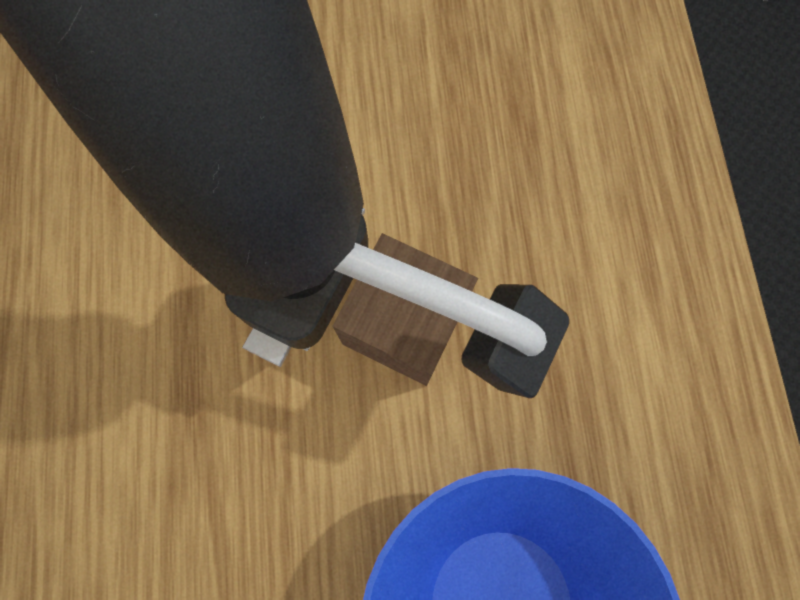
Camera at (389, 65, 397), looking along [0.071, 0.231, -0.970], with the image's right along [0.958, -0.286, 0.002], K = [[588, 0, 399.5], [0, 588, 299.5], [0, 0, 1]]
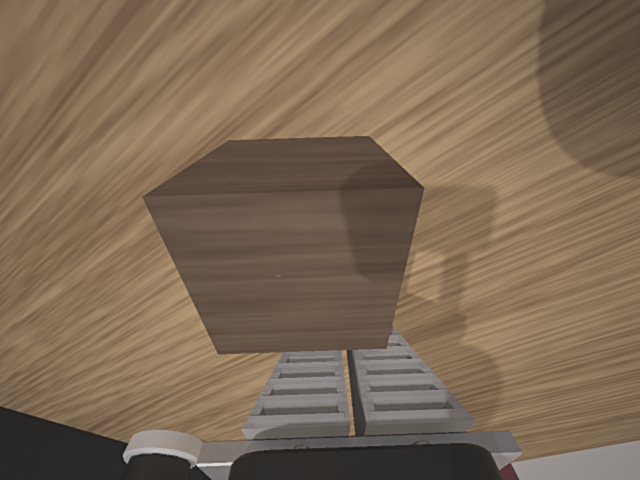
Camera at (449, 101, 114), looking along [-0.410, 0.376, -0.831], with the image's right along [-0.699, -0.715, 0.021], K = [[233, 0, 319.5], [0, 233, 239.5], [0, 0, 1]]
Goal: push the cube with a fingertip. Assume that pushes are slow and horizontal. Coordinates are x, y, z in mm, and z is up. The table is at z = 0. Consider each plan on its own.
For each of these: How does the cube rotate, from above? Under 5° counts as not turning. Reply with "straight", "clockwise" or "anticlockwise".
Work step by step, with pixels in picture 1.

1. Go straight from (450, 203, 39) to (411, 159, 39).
Center of mass: (405, 313)
Path: (427, 210) to (390, 288)
Looking along the push, its line passes 15 mm right of the center of mass.
Pushing on the right turns it counterclockwise.
Answer: anticlockwise

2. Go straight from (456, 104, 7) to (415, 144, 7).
Center of mass: (405, 313)
Path: (478, 358) to (402, 320)
The line of the push goes through the center of mass.
That leaves almost no lever to turn it.
Answer: straight

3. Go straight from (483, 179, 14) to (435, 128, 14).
Center of mass: (405, 313)
Path: (482, 242) to (439, 332)
Looking along the push, its line passes 24 mm left of the center of mass.
Pushing on the left turns it clockwise.
Answer: clockwise

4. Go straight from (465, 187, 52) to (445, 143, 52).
Center of mass: (405, 313)
Path: (458, 218) to (450, 292)
Looking along the push, its line passes 26 mm left of the center of mass.
Pushing on the left turns it clockwise.
Answer: clockwise
